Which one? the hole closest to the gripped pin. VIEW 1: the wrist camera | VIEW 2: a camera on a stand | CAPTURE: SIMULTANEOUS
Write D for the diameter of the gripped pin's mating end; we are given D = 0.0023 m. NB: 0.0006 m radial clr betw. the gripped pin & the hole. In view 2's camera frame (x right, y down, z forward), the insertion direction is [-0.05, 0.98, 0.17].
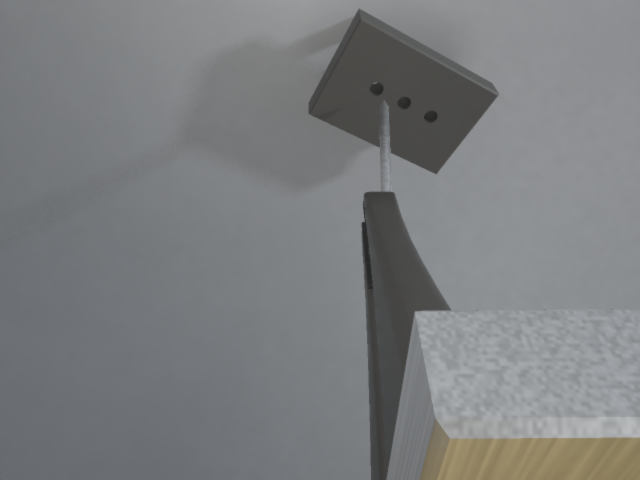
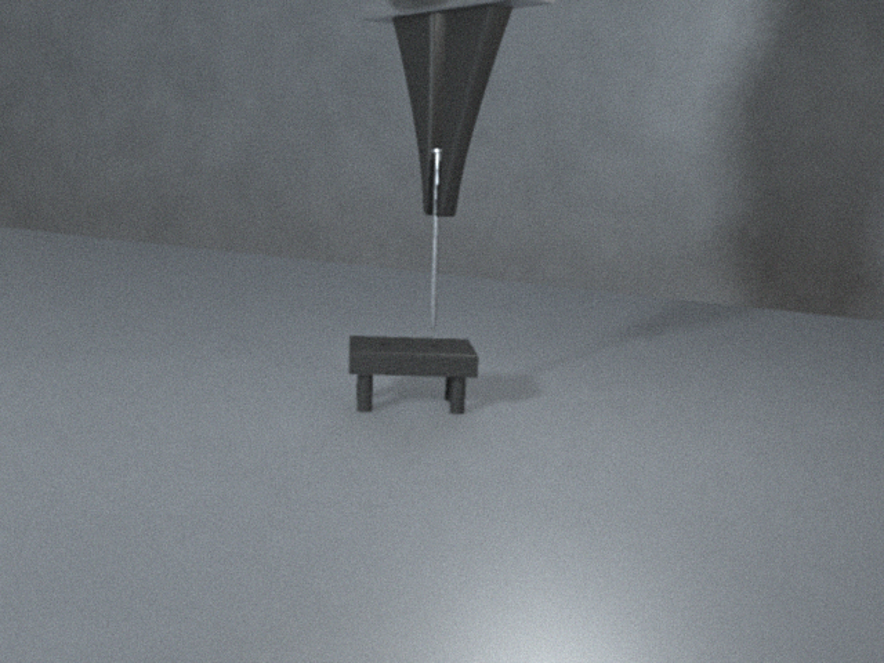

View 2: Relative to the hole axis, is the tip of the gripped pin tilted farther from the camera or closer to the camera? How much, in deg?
8.8° closer

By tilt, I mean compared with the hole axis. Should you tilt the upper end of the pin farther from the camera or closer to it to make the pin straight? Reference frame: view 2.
closer

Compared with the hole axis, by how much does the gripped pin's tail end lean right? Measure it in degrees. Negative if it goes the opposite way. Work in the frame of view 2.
-0.9

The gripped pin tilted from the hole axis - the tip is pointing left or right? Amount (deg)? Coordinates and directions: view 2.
0.9° right

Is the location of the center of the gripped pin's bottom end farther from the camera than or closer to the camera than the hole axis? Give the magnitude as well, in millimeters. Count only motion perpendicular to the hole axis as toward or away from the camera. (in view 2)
0.2 mm closer
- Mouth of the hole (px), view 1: (376, 89)
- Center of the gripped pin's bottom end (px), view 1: (383, 99)
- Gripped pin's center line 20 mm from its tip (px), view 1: (385, 149)
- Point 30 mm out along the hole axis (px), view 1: (389, 148)
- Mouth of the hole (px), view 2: (436, 345)
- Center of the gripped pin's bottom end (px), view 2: (433, 331)
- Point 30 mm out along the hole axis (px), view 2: (441, 256)
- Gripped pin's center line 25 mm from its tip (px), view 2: (435, 256)
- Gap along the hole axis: 4.8 mm
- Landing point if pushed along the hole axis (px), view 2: (432, 345)
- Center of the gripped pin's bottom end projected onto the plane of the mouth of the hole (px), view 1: (381, 91)
